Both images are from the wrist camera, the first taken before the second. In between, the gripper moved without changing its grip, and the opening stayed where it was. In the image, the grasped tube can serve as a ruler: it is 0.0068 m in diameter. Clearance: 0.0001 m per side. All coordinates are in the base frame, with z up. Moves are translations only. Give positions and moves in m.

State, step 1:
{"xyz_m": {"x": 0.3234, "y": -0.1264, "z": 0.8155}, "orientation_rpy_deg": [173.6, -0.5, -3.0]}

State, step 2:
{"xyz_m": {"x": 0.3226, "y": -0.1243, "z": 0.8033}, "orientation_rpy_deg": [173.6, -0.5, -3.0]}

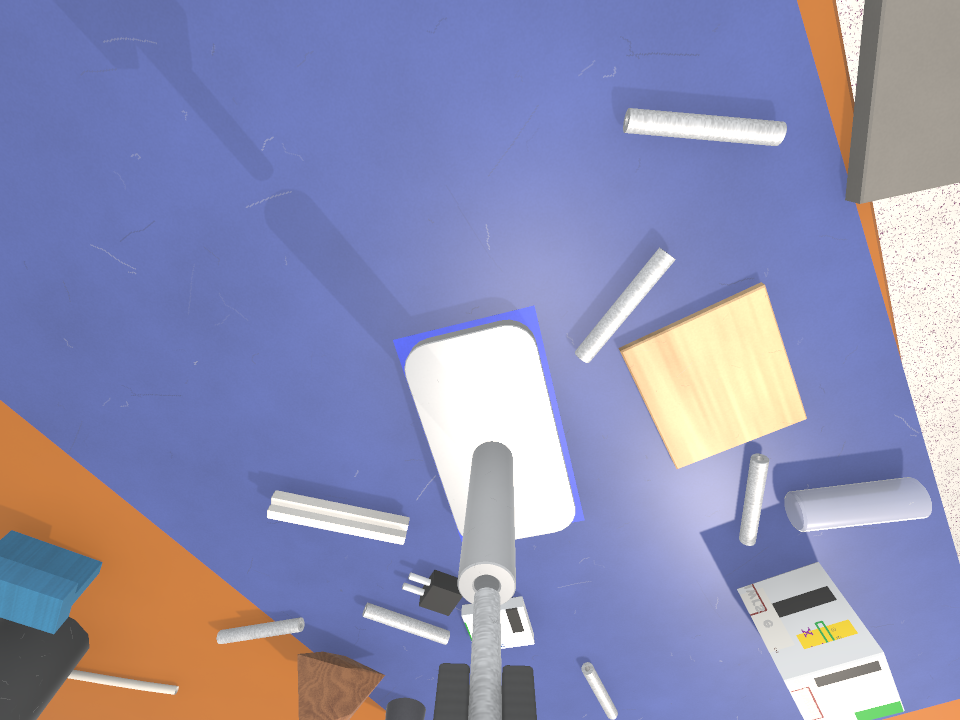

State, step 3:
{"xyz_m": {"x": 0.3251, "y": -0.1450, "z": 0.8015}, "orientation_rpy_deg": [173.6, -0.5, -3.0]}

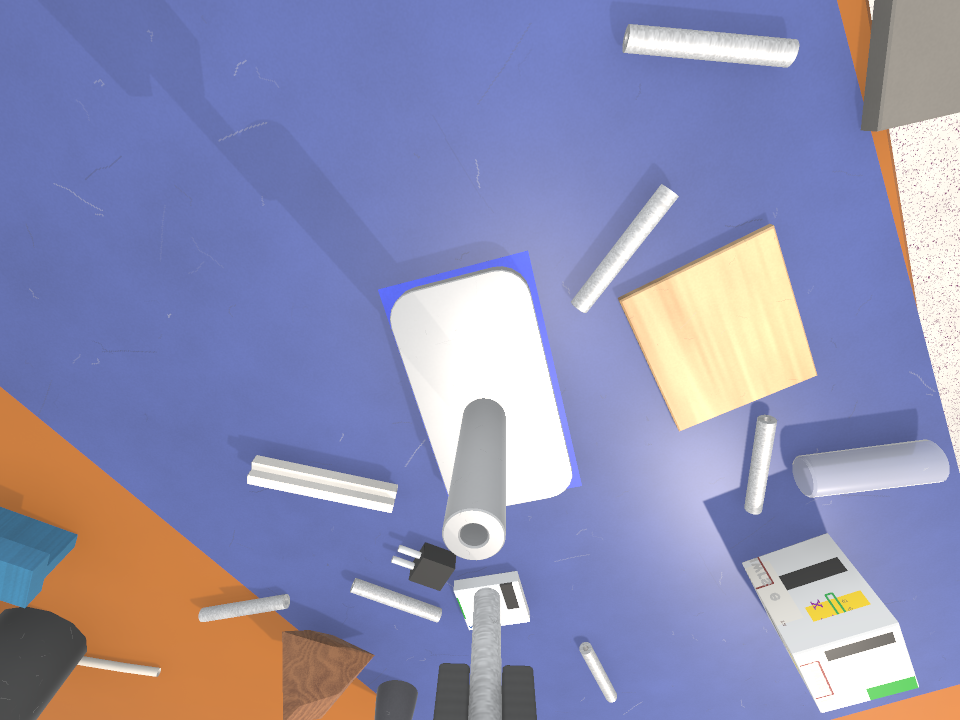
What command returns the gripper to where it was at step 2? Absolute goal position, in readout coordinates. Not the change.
{"x": 0.3226, "y": -0.1243, "z": 0.8033}
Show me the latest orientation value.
[173.6, -0.5, -3.0]
